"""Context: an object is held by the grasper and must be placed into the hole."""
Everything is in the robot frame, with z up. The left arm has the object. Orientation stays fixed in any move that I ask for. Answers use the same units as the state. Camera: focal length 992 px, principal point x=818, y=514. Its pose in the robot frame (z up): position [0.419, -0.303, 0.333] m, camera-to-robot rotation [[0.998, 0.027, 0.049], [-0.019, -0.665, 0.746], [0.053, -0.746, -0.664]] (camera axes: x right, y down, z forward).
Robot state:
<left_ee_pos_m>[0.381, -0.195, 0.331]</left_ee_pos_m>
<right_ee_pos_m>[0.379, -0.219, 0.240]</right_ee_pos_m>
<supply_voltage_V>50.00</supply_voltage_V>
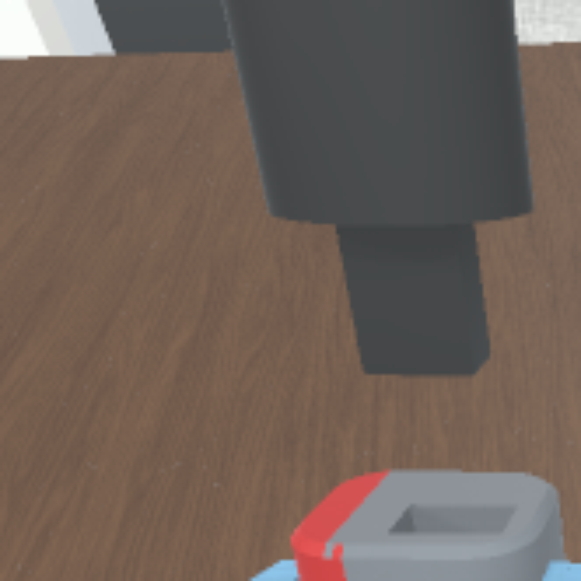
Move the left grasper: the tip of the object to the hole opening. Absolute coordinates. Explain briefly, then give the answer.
Now at [0.381, -0.195, 0.331]
Move by [0.001, -0.007, -0.016]
x: 0.381 + 0.001 = 0.382
y: -0.195 - 0.007 = -0.202
z: 0.331 - 0.016 = 0.315
=> [0.382, -0.202, 0.315]
